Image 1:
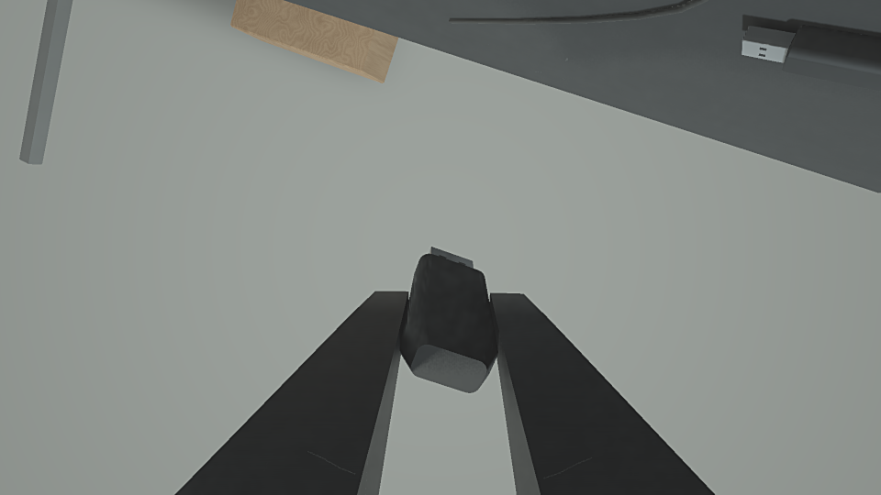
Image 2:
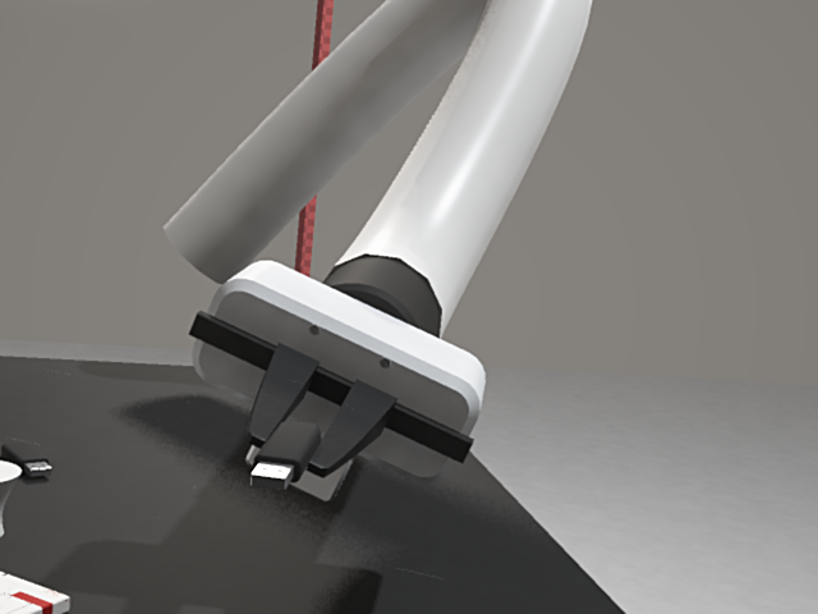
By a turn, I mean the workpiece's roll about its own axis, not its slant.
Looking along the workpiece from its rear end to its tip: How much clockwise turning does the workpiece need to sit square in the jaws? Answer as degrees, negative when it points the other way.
-19.2

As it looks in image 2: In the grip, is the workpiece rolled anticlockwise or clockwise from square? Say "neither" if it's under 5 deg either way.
anticlockwise

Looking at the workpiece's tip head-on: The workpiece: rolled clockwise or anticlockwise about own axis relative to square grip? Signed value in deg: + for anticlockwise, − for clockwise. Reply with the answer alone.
+19.2
